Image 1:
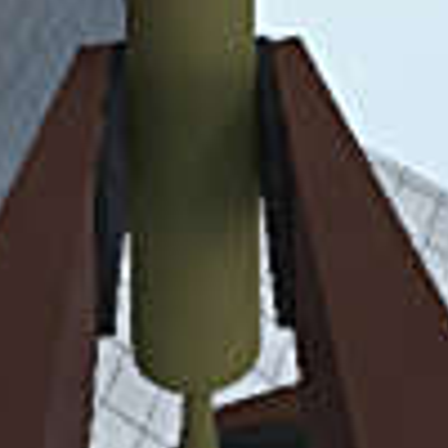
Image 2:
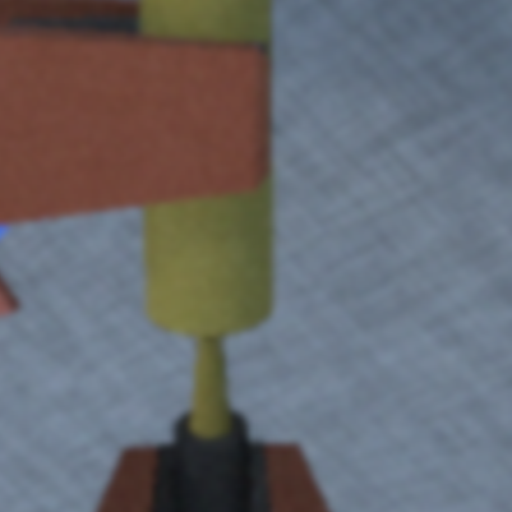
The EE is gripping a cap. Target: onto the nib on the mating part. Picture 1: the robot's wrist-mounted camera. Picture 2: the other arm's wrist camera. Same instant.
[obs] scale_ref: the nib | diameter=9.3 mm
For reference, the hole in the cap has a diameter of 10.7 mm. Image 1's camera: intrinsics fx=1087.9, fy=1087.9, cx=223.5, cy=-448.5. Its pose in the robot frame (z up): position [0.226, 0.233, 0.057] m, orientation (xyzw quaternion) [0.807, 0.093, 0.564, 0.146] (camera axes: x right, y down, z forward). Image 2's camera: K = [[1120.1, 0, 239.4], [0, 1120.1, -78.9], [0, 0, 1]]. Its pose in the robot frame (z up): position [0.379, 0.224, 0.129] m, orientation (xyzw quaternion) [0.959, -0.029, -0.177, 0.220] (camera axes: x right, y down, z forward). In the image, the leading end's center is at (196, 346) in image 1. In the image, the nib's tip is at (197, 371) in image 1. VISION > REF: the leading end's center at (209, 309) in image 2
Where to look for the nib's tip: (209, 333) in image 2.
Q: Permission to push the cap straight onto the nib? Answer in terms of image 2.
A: Yes. It's lined up and straight, so slide it straight on.

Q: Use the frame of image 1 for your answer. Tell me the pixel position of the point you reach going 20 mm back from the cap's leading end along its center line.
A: (193, 162)

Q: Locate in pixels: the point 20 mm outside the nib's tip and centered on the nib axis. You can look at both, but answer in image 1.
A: (193, 187)

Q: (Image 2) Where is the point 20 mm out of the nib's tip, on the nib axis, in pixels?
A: (207, 154)

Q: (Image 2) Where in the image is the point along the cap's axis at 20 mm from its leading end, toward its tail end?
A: (207, 129)

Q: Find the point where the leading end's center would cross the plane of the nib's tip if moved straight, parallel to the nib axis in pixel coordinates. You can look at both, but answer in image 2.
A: (209, 333)

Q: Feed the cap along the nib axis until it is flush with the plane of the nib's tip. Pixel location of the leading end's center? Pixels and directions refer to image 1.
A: (197, 371)
